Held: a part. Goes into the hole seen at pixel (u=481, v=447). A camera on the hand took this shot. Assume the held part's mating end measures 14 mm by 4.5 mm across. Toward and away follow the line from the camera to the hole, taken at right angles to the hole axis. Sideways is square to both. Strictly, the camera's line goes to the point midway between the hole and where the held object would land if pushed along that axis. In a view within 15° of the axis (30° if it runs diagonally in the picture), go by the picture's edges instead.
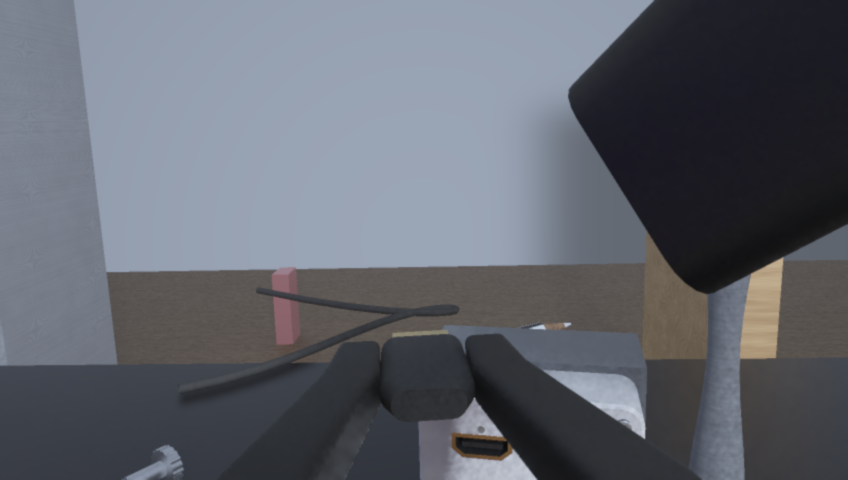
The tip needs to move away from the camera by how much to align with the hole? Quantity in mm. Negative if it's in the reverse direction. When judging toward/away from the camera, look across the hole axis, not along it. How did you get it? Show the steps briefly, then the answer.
Tip at (420, 339), hole at (481, 447)
Gap along the axis ≈ 8.9 mm
Pushed straight in, it lands at (427, 328)
Its miss has a component of 84.2 px toward the camera
Scale that way ≈ 3.39 px/mm
Offset = 84.2 / 3.39 = 24.8 mm
Answer: 24.8
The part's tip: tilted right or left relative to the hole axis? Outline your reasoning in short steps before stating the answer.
Tip at (420, 339)
30 mm back along its center line: (426, 385)
If it were straight, that would be at (387, 386)
The difference has a component of 35.3 px right
At about 4.77 px/mm, that's 35.3 / 4.77 = 7.4 mm
Its rear end leans asin(7.4 / 30) = 14° that way, so its tip points left
Answer: left
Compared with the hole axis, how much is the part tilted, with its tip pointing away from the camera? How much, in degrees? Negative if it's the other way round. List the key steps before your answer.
Tip at (420, 339)
30 mm back along its center line: (426, 385)
If it were straight, that would be at (387, 386)
The difference has a component of 15.2 px toward the camera
At about 4.34 px/mm, that's 15.2 / 4.34 = 3.5 mm
Its rear end leans asin(3.5 / 30) = 7° that way, so its tip points away from the camera
Answer: 7
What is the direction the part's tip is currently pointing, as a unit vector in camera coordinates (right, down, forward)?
[-0.05, -0.17, 0.98]
